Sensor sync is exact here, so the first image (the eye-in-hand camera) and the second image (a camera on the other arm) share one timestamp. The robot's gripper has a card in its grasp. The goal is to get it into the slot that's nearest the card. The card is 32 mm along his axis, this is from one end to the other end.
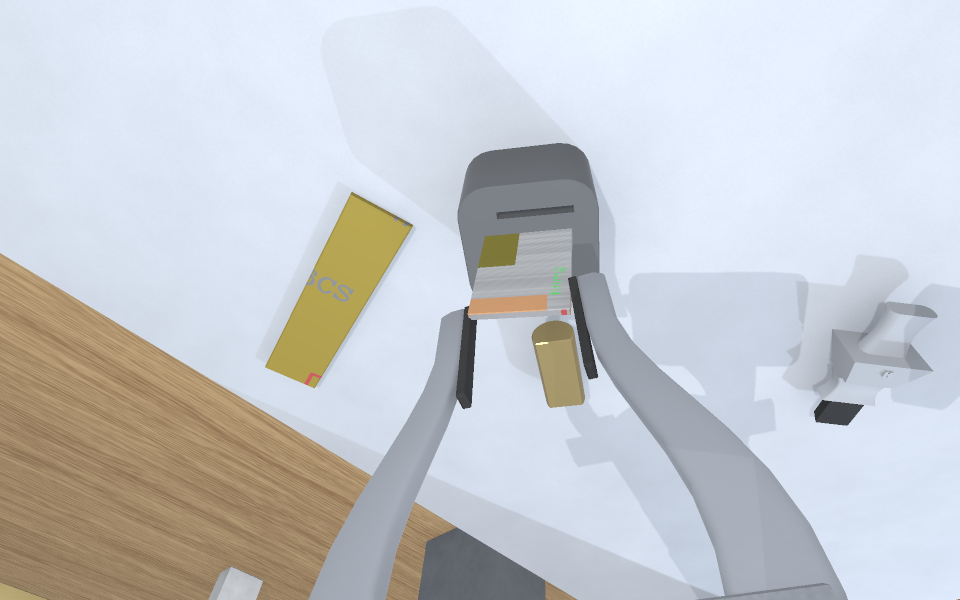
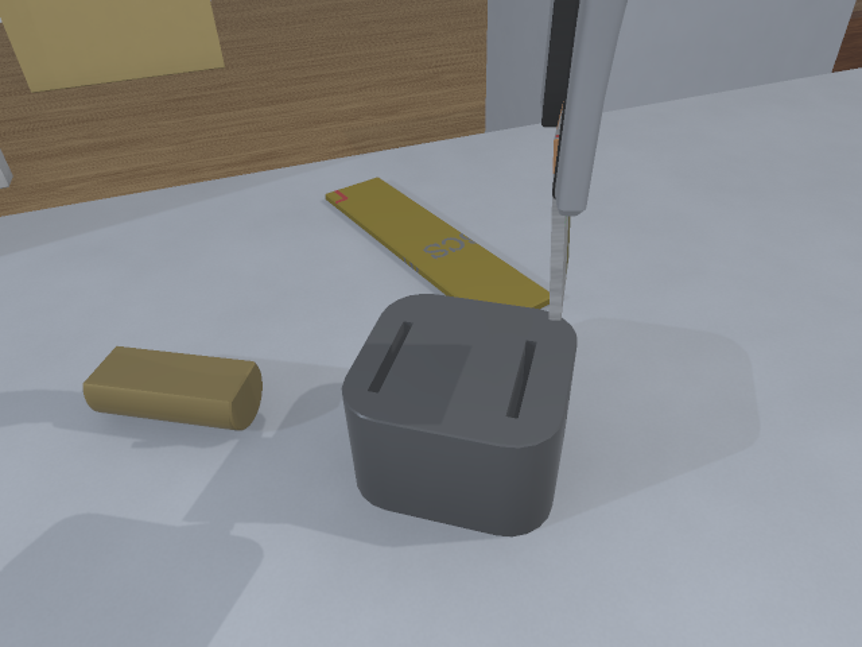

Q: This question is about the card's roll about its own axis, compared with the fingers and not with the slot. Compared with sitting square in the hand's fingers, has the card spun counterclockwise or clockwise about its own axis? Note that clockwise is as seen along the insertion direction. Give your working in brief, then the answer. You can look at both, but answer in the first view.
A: Across its leading end, its midline runs from (485, 238) to (572, 231)
Square in the fingers, that would run from (487, 244) to (570, 225)
So it's rolled about 9° clockwise
Final answer: Clockwise
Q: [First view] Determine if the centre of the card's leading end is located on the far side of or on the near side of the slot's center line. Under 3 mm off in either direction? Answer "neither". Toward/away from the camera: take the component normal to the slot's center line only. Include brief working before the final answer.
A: The first view: leading end at (528, 235), slot at (535, 212)
The second view: leading end at (559, 287), slot at (522, 376)
Let g be the gap along the axis, d the offset away from the first view's camera, and s the offset to the right in the first view
s ≈ -2.1 mm
In the first view it looks 6.1 mm out along the axis: 0.47 g + 0.88 d + 0.01 s = 6.1
In the second view it looks 17.6 mm out along the axis: 0.73 g + 0.13 d - 0.67 s = 17.6
Solving: g = 23.1 mm, d = -5.4 mm
Final answer: Near side
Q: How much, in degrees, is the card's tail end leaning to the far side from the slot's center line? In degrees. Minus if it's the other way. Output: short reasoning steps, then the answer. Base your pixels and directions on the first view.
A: Leading end at (528, 235)
30 mm back along its center line: (519, 309)
If it were straight, that would be at (528, 301)
The difference has a component of 7.5 px to the far side
At about 3.38 px/mm, that's 7.5 / 3.38 = 2.2 mm
Its tail end leans asin(2.2 / 30) = 4° that way, so its leading end points to the near side
Final answer: 4
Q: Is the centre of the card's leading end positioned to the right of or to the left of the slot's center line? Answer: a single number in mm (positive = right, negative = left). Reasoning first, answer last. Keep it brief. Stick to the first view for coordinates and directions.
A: Leading end at (528, 235), slot at (535, 212)
Gap along the axis ≈ 22.9 mm
Pushed straight in, it lands at (527, 197)
Its miss has a component of 6.8 px left
Scale that way ≈ 3.22 px/mm
Offset = 6.8 / 3.22 = 2.1 mm
Final answer: -2.1
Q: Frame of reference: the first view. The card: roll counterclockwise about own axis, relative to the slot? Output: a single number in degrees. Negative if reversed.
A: 3
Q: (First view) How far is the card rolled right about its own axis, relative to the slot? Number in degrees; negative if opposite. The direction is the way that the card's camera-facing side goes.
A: -3
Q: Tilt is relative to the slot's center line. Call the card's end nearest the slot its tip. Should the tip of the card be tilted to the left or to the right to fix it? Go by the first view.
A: The tip should be tilted to the left.
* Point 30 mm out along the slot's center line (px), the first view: (536, 265)
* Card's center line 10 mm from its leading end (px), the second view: (561, 239)
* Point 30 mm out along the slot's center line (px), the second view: (531, 256)
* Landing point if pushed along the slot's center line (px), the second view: (549, 375)
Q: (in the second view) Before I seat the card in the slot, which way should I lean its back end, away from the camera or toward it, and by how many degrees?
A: Toward the camera, by 5 degrees.
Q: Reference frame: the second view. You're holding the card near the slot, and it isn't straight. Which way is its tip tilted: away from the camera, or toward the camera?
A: toward
